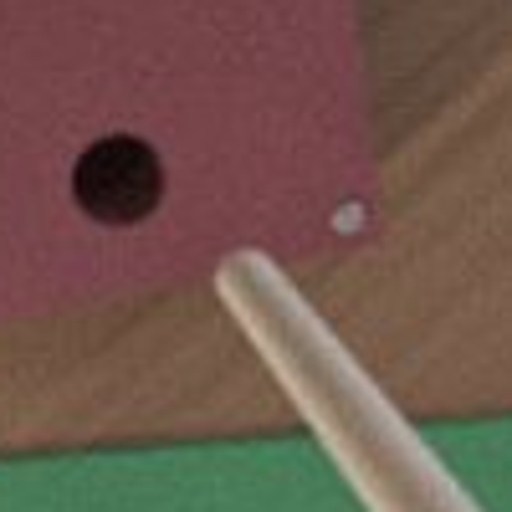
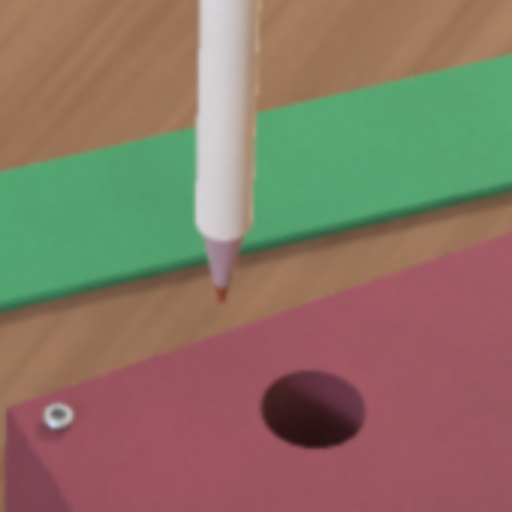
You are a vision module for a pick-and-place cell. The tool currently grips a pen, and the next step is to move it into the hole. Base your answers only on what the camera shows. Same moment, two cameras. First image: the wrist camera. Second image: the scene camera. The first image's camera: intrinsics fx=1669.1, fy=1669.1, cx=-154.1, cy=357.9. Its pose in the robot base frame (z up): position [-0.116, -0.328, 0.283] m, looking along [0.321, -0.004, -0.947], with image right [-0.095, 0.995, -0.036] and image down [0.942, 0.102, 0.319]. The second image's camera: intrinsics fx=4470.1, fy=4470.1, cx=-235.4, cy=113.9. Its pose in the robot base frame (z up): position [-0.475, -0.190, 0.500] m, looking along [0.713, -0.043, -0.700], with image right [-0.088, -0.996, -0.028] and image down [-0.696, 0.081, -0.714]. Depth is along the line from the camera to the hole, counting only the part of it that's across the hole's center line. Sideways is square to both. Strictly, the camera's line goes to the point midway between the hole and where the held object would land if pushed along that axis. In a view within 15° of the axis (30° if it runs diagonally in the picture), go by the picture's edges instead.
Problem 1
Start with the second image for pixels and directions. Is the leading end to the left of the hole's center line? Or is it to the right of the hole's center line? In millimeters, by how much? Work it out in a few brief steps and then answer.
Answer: Leading end at (221, 301), hole at (313, 409)
Gap along the axis ≈ 19.5 mm
Pushed straight in, it lands at (215, 396)
Its miss has a component of 98.4 px left
Scale that way ≈ 7.16 px/mm
Offset = 98.4 / 7.16 = 13.7 mm
Answer: 13.7 mm left
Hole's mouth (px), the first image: (118, 180)
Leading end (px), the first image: (221, 247)
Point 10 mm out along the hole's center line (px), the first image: (126, 195)
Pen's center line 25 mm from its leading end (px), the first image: (260, 297)
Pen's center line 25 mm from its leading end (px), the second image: (225, 173)
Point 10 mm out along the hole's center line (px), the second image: (317, 361)
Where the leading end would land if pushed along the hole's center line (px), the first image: (199, 214)

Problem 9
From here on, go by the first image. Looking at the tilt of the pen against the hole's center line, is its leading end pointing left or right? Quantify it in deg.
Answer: 1° left
